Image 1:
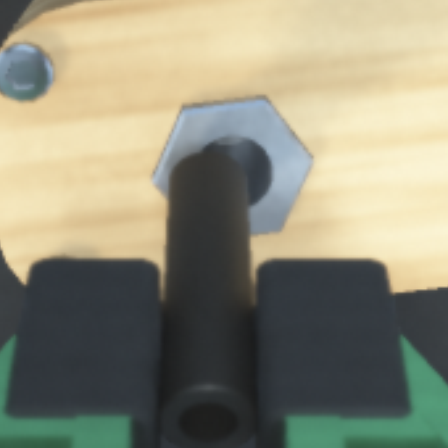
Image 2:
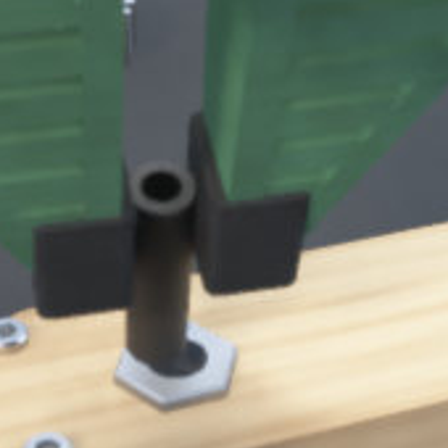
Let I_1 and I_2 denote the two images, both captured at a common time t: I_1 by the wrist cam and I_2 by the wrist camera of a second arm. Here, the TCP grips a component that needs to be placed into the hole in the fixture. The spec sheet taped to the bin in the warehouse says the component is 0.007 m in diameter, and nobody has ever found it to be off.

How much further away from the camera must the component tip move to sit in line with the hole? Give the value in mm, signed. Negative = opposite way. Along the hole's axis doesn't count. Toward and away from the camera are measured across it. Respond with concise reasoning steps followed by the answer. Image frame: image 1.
Image 1: tip at [208, 183], hole at [232, 173]
Image 2: tip at [155, 340], hole at [176, 357]
Let g be the gap along the axis, d the offset away from image 1's camera, and s the offset to the right in image 1
s ≈ -2.3 mm
In image 1 it looks 0.6 mm out along the axis: 0.35 g + 0.94 d + 0.03 s = 0.6
In image 2 it looks 2.0 mm out along the axis: 0.77 g - 0.62 d + 0.16 s = 2.0
Solving: g = 2.8 mm, d = -0.3 mm
Answer: 0.3
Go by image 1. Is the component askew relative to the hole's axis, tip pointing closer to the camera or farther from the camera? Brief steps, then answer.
Tip at [208, 183]
20 mm back along its center line: [208, 352]
If it were straight, that would be at [212, 283]
The difference has a component of 73.8 px farther from the camera
At about 12.47 px/mm, that's 73.8 / 12.47 = 5.9 mm
Its tail end leans asin(5.9 / 20) = 17° that way, so its tip points closer to the camera
Answer: Closer
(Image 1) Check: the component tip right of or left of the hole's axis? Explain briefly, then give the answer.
Tip at [208, 183], hole at [232, 173]
Gap along the axis ≈ 2.8 mm
Pushed straight in, it lands at [207, 172]
Its miss has a component of 25.1 px left
Scale that way ≈ 11.05 px/mm
Offset = 25.1 / 11.05 = 2.3 mm
Answer: Left
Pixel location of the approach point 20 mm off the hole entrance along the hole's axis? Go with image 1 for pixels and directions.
[243, 268]
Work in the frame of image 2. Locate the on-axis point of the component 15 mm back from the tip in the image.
[158, 259]
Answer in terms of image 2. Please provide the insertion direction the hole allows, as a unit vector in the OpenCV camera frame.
[-0.01, 0.81, 0.58]
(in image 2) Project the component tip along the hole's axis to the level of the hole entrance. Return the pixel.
[156, 359]
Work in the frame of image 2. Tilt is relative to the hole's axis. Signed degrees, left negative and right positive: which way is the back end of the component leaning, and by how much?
+2°
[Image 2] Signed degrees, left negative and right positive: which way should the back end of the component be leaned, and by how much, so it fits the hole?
-2°
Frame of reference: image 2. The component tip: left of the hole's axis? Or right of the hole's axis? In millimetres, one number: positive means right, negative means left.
-2.3
